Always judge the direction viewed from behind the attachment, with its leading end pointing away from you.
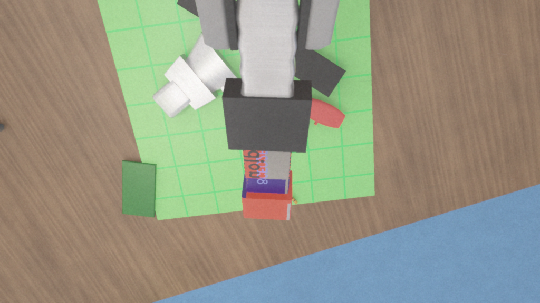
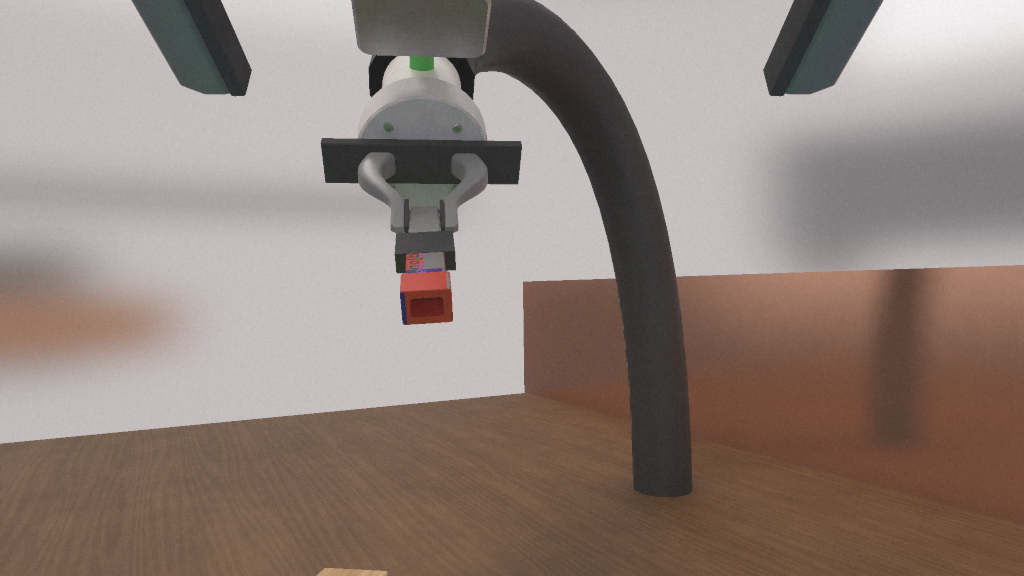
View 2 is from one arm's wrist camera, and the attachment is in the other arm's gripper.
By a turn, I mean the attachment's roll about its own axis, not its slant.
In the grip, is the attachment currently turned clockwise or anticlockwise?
Clockwise
